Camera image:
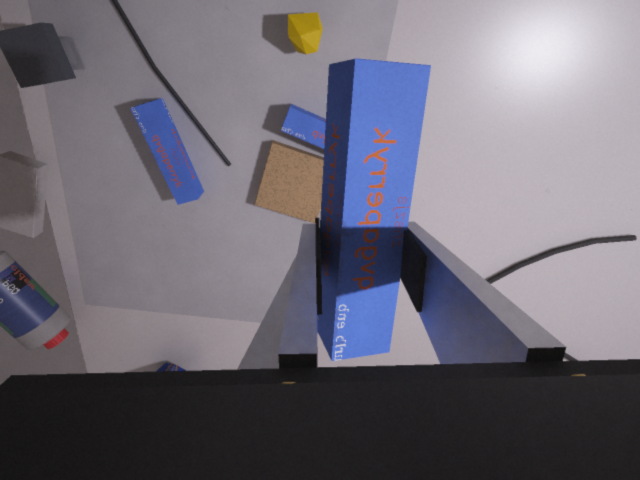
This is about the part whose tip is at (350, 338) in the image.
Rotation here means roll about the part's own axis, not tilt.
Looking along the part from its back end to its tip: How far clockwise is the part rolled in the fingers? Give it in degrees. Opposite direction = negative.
-15

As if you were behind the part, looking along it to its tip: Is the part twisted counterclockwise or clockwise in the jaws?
counterclockwise

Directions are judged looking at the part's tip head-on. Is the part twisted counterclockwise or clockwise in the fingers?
clockwise

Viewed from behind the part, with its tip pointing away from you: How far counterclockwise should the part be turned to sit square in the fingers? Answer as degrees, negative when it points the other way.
-15
